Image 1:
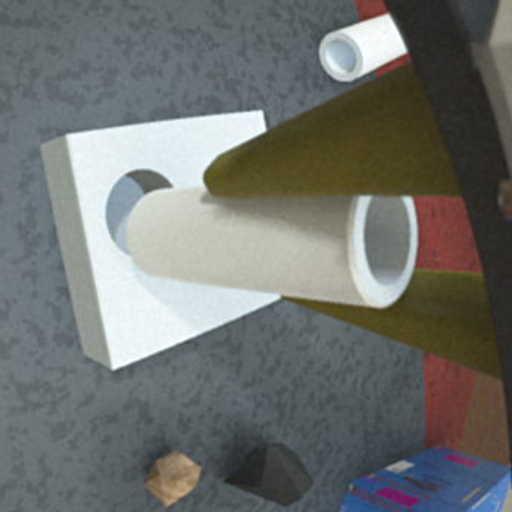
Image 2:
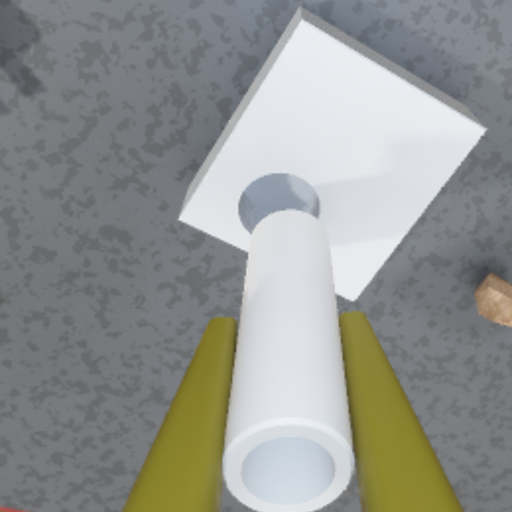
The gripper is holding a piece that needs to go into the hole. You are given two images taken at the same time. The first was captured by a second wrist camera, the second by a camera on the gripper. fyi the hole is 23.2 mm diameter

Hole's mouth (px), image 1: (145, 213)
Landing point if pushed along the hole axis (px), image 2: (289, 221)
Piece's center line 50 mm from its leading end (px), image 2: (288, 419)
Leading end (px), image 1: (164, 234)
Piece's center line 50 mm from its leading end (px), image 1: (342, 235)
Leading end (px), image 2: (289, 244)
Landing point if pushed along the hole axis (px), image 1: (141, 233)
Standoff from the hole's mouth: 10.4 mm

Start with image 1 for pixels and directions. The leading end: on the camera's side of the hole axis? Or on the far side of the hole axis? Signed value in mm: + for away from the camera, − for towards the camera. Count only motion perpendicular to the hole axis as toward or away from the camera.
-1.1
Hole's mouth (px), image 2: (279, 209)

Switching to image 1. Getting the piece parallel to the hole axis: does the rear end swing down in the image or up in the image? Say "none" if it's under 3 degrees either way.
none
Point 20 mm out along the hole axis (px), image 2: (278, 254)
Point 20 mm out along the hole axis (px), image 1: (193, 213)

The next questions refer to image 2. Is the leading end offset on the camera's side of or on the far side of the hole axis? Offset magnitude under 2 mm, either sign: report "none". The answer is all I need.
Far side
